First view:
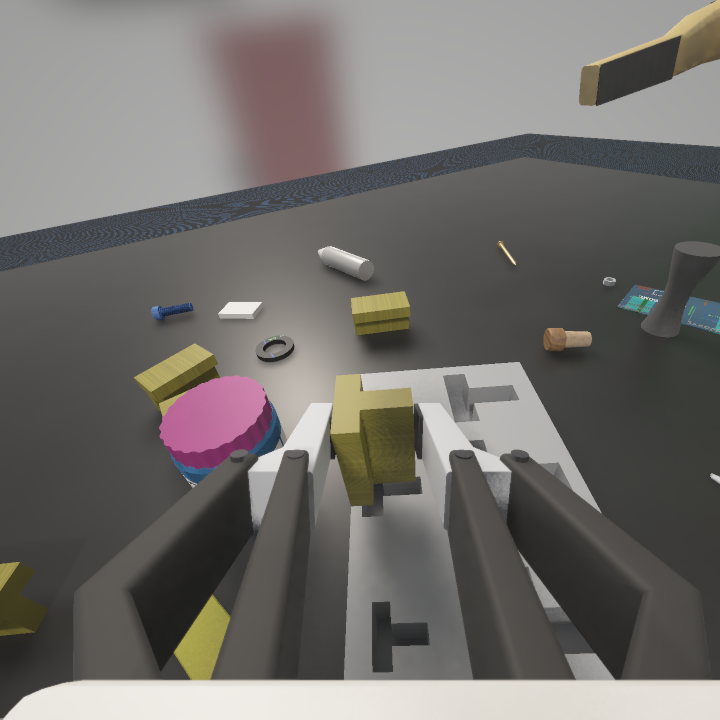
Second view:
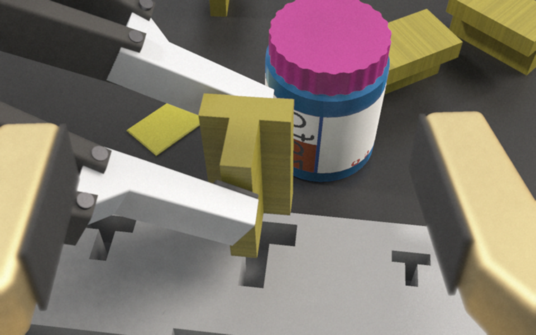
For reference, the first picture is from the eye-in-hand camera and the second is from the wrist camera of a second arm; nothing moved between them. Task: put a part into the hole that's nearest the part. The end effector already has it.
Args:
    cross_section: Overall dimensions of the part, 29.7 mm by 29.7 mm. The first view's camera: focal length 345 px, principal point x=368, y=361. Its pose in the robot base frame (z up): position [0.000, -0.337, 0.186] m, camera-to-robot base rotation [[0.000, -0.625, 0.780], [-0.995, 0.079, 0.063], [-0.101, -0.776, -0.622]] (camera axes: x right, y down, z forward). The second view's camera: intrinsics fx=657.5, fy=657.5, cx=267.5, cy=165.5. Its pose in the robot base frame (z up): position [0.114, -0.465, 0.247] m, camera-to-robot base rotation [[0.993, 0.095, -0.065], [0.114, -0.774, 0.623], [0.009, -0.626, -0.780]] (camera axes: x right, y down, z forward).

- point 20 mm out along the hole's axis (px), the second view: x=255, y=224
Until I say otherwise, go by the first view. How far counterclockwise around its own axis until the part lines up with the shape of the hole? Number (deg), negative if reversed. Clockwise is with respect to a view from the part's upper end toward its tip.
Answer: 0
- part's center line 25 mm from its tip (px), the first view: x=378, y=442
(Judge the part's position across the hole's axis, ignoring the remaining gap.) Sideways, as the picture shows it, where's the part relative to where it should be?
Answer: Too far left
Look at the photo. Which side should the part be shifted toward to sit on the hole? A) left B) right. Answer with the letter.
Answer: B
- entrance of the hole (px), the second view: x=255, y=252
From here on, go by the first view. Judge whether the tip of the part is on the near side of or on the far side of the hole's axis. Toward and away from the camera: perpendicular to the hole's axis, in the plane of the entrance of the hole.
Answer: near side
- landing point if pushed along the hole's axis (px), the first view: x=385, y=492
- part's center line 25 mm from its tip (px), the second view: x=246, y=181
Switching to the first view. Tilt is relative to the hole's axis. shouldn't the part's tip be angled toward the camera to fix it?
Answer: yes
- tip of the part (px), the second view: x=249, y=222
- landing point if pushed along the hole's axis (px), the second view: x=249, y=245
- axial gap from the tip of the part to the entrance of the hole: 15.6 mm
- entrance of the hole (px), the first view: x=391, y=486
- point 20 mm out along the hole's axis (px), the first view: x=389, y=463
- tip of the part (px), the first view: x=383, y=474
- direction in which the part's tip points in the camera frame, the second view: [0.02, 0.63, 0.77]
